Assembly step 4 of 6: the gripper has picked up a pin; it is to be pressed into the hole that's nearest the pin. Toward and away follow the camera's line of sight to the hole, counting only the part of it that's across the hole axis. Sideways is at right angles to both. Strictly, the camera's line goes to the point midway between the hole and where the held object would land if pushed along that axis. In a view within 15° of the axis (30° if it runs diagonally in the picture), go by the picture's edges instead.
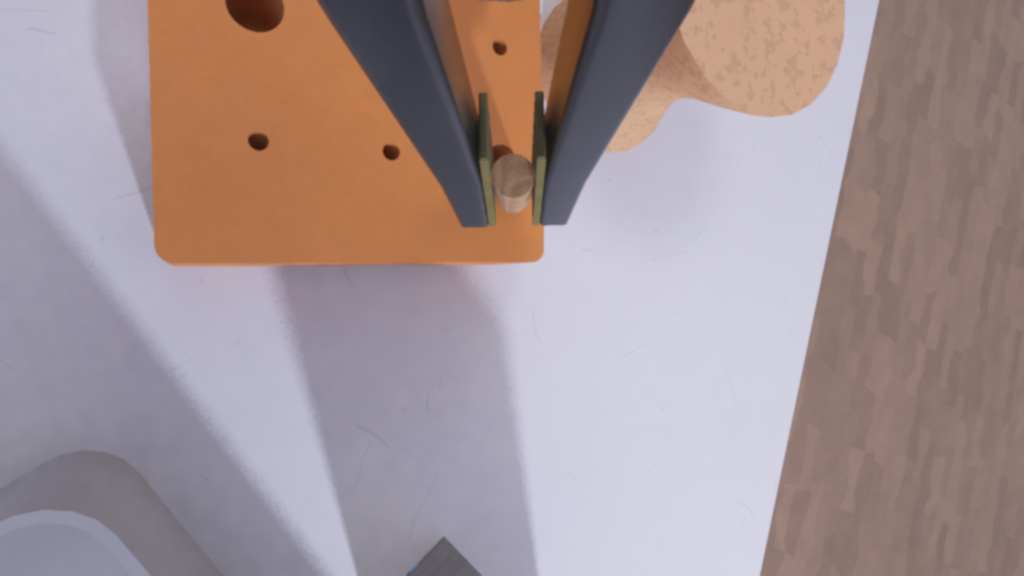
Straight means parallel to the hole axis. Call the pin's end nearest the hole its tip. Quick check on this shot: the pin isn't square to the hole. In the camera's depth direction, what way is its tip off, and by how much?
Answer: Away from the camera, 26.7°

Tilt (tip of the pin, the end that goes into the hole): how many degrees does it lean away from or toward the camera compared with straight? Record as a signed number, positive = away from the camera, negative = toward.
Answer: 26.7°

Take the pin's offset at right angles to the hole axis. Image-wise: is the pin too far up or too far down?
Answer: Too far down

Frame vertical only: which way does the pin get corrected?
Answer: Toward the top

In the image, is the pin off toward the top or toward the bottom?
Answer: Bottom
